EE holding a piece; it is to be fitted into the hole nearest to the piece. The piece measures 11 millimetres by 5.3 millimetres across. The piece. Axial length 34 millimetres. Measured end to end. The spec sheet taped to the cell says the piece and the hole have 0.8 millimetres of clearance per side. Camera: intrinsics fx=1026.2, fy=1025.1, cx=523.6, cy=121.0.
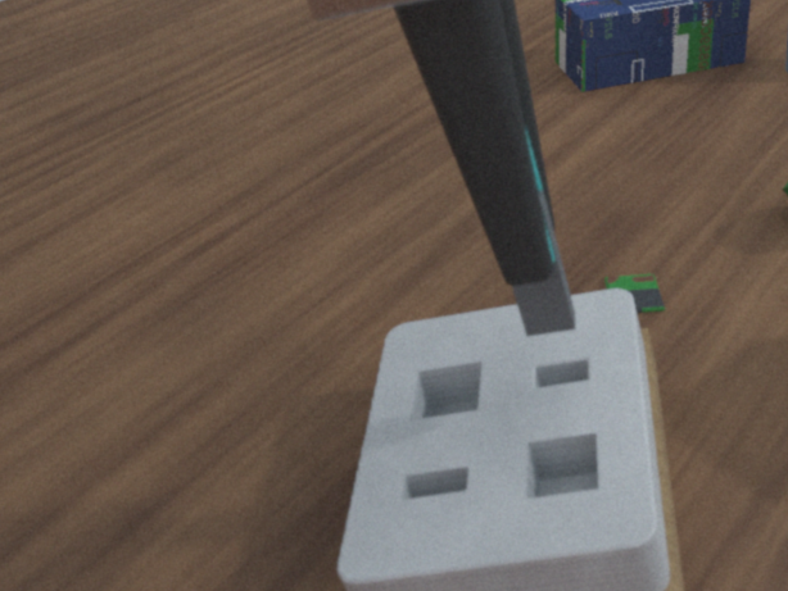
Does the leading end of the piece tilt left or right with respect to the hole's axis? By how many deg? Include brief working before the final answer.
Leading end at (551, 326)
10 mm back along its center line: (541, 291)
If it were straight, that would be at (541, 291)
The difference has a component of 0.0 px right
At about 4.61 px/mm, that's 0.0 / 4.61 = 0.0 mm
Its rear end leans asin(0.0 / 10) = 0° that way
So: 0°

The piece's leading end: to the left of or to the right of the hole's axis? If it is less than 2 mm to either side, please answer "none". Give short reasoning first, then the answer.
Leading end at (551, 326), hole at (561, 372)
Gap along the axis ≈ 14.7 mm
Pushed straight in, it lands at (565, 374)
Its miss has a component of 3.2 px right
Scale that way ≈ 4.37 px/mm
Offset = 3.2 / 4.37 = 0.7 mm
So: none

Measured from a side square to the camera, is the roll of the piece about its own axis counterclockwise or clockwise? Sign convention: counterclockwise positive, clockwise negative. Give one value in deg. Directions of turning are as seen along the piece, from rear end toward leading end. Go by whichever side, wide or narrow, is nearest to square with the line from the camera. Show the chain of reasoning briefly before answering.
Across its leading end, its midline runs from (527, 329) to (575, 322)
Square to the camera, that would run from (527, 332) to (575, 319)
So it's rolled about 12° clockwise
So: -12

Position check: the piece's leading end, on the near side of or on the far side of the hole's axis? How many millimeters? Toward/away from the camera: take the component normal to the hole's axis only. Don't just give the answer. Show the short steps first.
Leading end at (551, 326), hole at (561, 372)
Gap along the axis ≈ 14.7 mm
Pushed straight in, it lands at (565, 374)
Its miss has a component of 3.3 px to the near side
Scale that way ≈ 3.01 px/mm
Offset = 3.3 / 3.01 = 1.1 mm
So: Near side, 1.1 mm
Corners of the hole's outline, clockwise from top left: (535, 366), (587, 357), (588, 378), (534, 387)
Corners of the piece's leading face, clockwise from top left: (528, 321), (575, 314), (575, 330), (527, 337)
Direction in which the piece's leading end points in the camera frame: [0.23, 0.85, 0.47]
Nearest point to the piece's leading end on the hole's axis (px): (547, 323)
